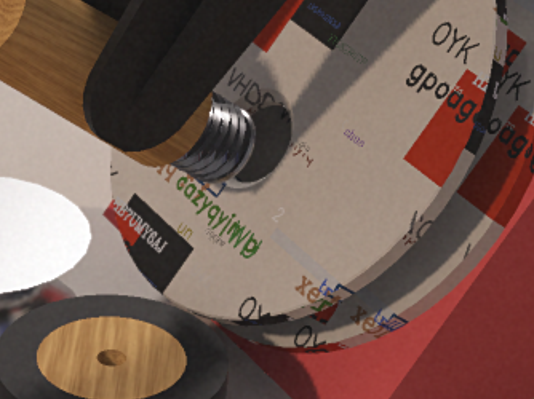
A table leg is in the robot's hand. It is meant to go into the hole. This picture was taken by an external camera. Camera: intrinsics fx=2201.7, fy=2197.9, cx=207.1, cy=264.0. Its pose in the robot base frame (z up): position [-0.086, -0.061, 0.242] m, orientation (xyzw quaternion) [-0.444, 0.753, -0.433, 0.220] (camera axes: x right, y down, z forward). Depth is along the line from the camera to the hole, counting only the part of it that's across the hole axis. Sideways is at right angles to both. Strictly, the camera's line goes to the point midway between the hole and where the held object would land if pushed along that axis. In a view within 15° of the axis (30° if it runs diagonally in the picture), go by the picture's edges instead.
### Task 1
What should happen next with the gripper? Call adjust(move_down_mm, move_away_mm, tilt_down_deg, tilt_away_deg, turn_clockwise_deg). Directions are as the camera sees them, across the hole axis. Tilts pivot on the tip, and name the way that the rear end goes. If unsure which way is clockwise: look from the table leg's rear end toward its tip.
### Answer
adjust(-4.0, 3.7, 0, 2, 0)
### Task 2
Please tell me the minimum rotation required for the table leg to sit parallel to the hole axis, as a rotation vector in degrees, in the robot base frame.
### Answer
[0, 1, -2]
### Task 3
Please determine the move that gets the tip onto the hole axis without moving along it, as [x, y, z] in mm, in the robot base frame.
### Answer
[4.1, -2.2, 2.8]
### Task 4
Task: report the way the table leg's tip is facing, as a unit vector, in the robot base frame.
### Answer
[0.04, -0.79, -0.61]
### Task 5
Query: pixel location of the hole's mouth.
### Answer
(251, 138)
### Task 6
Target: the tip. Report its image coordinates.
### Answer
(224, 146)
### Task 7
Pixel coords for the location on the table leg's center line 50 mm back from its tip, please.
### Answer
(43, 42)
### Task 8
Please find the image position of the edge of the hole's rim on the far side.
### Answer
(225, 123)
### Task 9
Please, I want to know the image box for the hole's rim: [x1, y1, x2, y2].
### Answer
[217, 97, 285, 178]
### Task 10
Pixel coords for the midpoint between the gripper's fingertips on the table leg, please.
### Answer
(76, 113)
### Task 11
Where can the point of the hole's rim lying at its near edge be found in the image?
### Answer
(277, 153)
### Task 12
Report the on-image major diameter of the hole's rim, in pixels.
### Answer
88 px
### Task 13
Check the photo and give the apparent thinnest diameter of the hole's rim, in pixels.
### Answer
59 px
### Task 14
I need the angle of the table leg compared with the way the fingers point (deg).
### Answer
90.0°
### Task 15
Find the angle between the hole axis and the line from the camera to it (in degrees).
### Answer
47.5°
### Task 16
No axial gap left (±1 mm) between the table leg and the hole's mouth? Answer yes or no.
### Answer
No
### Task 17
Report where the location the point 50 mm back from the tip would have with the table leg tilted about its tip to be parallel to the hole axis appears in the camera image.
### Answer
(38, 38)
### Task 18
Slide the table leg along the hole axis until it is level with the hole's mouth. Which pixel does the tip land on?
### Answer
(251, 162)
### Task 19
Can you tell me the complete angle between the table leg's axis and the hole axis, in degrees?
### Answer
2.4°
